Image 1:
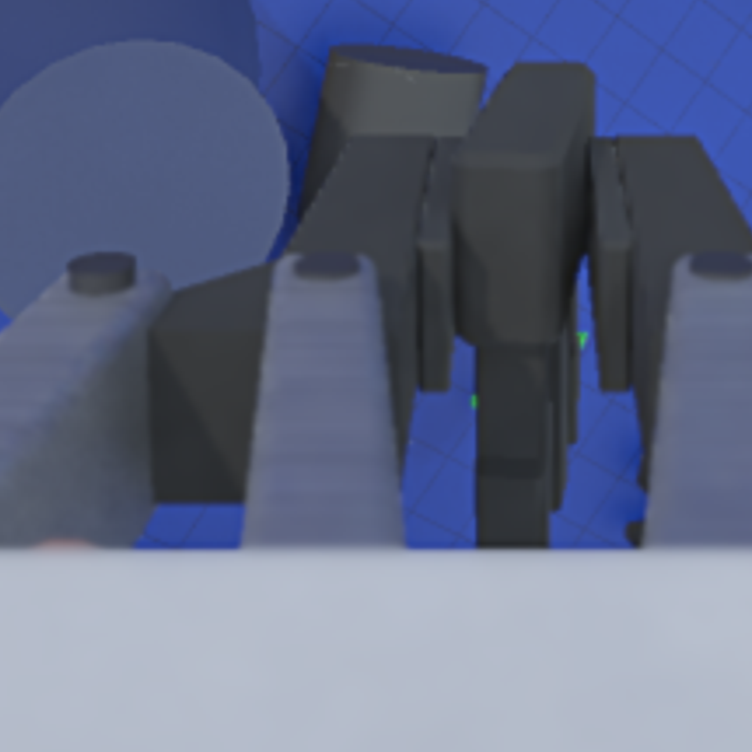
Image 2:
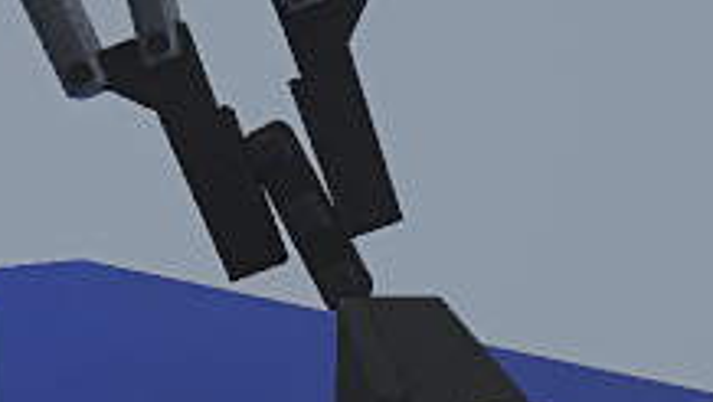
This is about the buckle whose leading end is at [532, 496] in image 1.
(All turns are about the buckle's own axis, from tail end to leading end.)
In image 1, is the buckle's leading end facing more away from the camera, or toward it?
away

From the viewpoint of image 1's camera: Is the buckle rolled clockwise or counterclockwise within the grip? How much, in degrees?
clockwise, 7°
